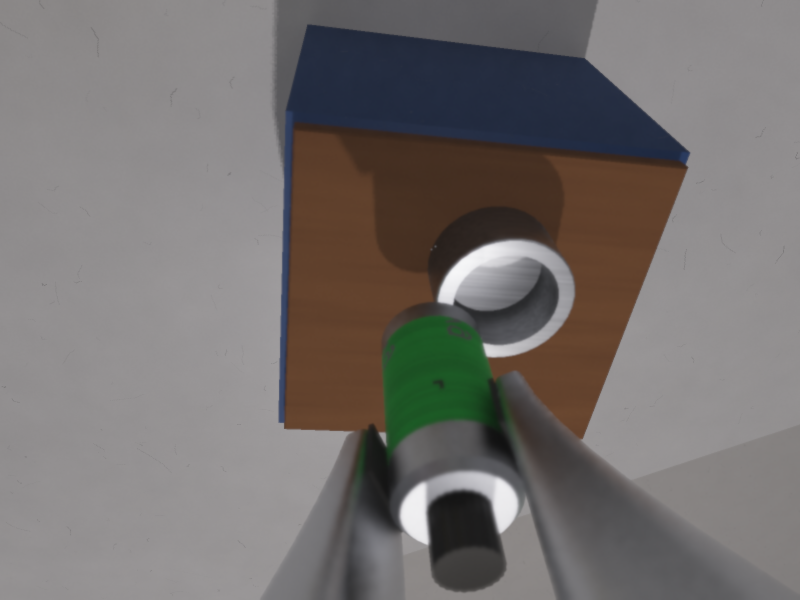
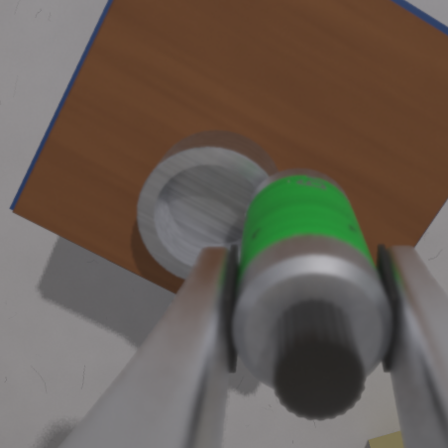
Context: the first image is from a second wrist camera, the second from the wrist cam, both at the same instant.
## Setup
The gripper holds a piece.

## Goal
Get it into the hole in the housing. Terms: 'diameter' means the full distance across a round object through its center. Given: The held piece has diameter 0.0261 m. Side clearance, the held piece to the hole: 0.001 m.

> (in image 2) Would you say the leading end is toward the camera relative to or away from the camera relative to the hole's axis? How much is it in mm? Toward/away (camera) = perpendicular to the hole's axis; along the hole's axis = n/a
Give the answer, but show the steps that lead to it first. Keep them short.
Image 2: leading end at (298, 216), hole at (210, 218)
Image 1: leading end at (430, 338), hole at (506, 302)
Let g be the gap along the axis, d the offset away from image 2's camera, and s the offset to the right in image 2
s ≈ 21.7 mm
In image 2 it looks -6.8 mm out along the axis: 0.36 g + 0.91 d - 0.18 s = -6.8
In image 1 it looks 1.6 mm out along the axis: 0.58 g - 0.8 d - 0.11 s = 1.6
Solving: g = 1.6 mm, d = -3.8 mm
=> 3.8 mm toward
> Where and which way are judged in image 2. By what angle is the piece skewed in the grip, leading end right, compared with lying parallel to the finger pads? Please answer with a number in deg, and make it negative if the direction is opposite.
-2
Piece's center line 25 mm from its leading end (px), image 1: (441, 404)
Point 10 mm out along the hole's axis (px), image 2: (205, 233)
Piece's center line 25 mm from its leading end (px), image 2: (303, 258)
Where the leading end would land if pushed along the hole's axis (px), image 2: (298, 214)
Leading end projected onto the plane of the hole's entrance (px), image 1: (429, 335)
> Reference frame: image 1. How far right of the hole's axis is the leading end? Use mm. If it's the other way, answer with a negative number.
-21.7
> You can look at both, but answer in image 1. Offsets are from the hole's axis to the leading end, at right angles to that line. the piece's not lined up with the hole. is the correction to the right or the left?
to the right
